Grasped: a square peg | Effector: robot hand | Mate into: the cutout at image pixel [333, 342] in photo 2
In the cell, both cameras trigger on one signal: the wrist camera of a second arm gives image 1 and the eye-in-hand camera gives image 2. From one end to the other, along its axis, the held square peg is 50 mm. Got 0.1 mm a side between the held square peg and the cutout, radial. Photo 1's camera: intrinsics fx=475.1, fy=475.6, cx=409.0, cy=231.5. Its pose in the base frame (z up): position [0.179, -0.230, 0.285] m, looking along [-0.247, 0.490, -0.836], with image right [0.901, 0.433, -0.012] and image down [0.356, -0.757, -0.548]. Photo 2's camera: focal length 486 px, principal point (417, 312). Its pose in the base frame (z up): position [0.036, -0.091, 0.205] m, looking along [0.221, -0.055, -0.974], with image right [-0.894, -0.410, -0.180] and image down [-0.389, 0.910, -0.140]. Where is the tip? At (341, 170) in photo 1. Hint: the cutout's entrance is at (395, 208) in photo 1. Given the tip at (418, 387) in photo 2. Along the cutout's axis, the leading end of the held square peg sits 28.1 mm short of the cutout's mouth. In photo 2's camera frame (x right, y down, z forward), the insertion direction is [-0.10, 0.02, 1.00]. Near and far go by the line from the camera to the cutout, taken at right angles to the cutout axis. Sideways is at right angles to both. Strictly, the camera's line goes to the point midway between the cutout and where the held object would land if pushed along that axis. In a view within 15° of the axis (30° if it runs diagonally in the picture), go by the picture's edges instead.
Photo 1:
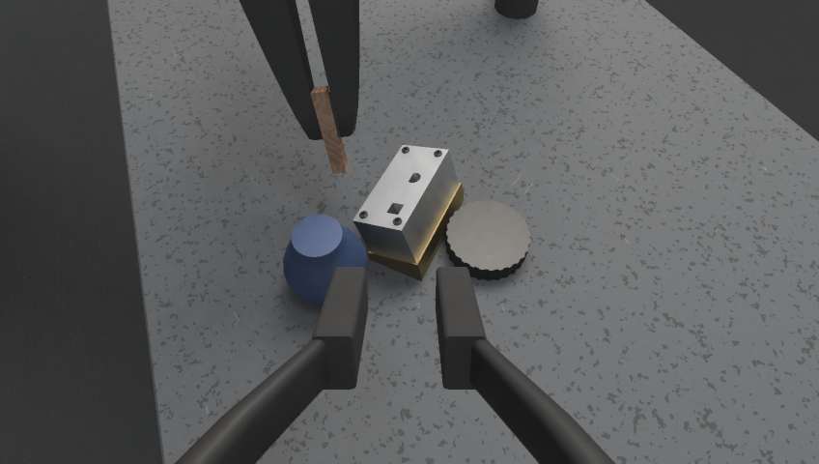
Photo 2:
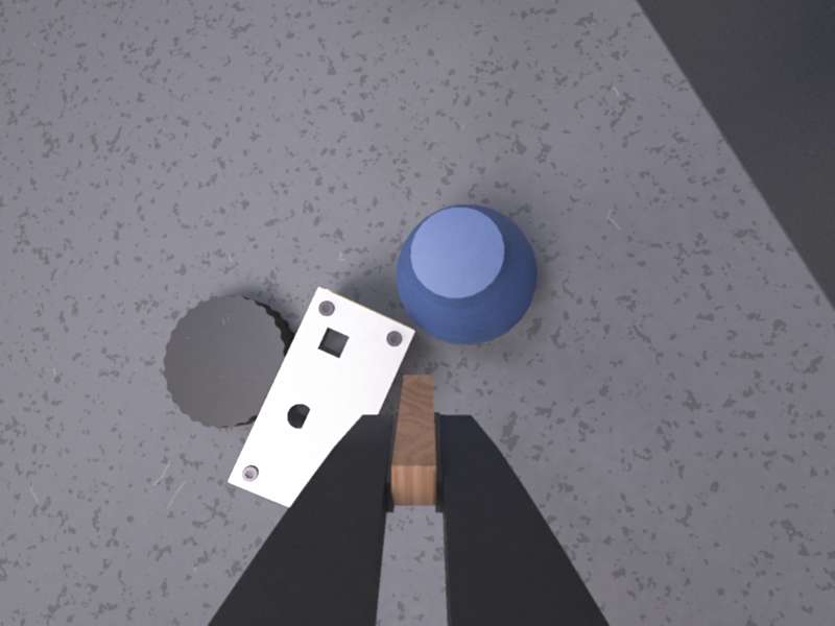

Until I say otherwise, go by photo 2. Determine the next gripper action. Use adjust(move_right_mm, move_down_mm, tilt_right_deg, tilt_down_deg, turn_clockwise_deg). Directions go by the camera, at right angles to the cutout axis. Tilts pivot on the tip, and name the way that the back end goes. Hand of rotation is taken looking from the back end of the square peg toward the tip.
adjust(-26.2, -11.8, 6, -14, 25)
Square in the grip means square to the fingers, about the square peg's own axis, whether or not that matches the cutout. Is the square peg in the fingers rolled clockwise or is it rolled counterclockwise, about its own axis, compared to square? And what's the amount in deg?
0 deg
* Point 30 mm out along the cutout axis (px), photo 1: (379, 173)
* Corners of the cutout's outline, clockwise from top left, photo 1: (392, 202), (404, 204), (398, 214), (386, 212)
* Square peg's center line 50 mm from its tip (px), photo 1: (319, 89)
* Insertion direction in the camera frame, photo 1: [0.28, 0.63, 0.72]
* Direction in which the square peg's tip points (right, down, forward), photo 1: [0.16, 0.80, 0.58]
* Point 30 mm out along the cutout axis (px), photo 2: (325, 347)
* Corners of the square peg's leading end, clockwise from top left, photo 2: (405, 375), (430, 375), (430, 399), (405, 399)
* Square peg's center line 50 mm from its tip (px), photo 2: (413, 486)
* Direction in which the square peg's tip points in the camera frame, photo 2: [0.02, -0.22, 0.98]
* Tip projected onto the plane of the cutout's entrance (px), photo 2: (410, 376)
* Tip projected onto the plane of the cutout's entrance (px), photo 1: (357, 201)
